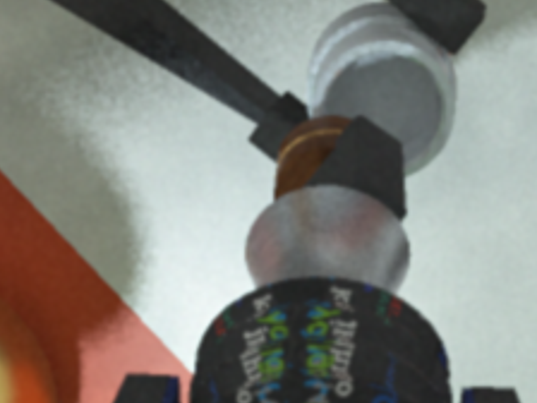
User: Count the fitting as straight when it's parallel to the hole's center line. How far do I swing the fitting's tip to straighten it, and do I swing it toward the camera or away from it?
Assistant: 7°, away from the camera
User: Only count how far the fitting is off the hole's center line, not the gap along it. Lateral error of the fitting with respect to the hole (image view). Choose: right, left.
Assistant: Left
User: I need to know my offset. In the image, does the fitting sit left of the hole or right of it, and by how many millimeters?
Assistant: Left of it, 11 mm
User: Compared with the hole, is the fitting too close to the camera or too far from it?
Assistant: Too far
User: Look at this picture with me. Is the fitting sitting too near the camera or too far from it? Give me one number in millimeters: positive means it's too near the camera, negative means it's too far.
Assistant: -9 mm
